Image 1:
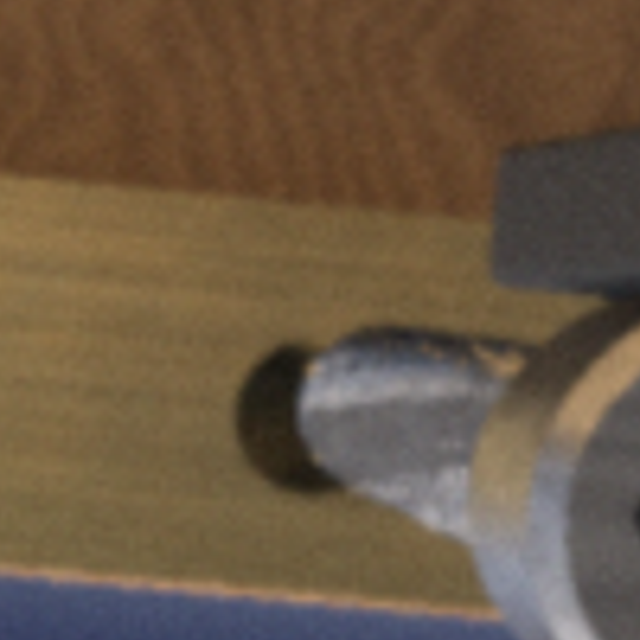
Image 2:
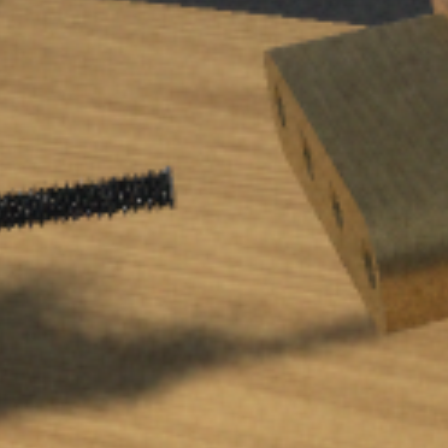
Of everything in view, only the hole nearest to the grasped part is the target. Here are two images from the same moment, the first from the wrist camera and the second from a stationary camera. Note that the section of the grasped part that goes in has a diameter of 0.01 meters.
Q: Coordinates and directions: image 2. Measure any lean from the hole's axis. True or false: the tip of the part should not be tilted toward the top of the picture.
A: False
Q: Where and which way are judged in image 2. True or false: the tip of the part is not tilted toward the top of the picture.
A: True
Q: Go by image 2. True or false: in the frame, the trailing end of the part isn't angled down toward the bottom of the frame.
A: True
